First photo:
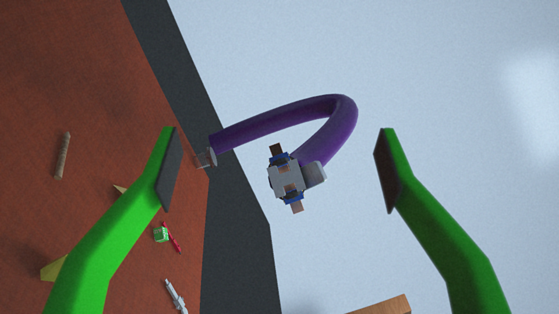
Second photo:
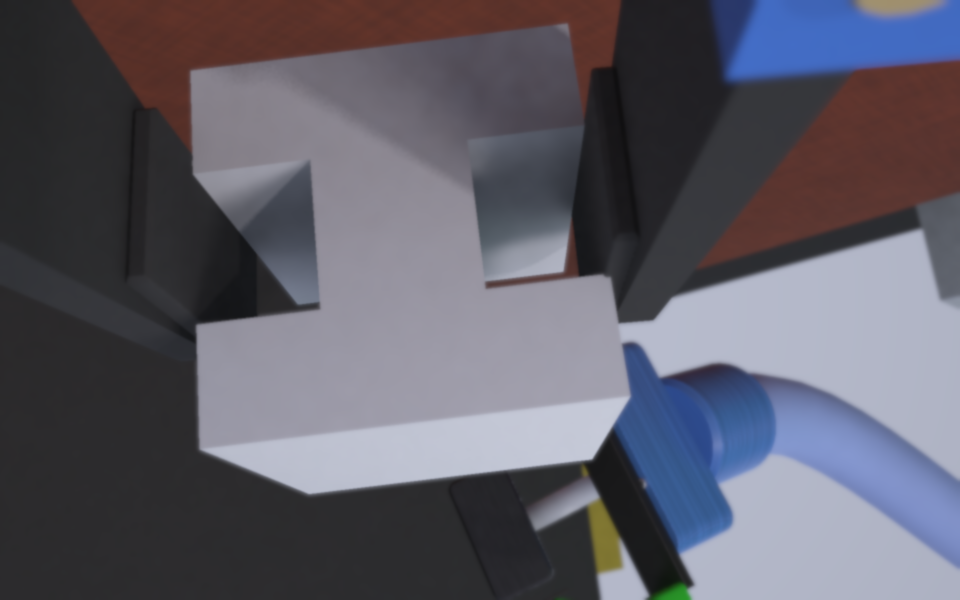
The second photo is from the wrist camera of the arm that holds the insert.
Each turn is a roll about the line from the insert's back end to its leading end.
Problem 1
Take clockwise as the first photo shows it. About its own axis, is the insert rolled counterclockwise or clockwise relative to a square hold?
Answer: Clockwise
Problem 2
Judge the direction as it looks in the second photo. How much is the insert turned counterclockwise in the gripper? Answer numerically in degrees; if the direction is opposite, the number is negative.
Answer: 2
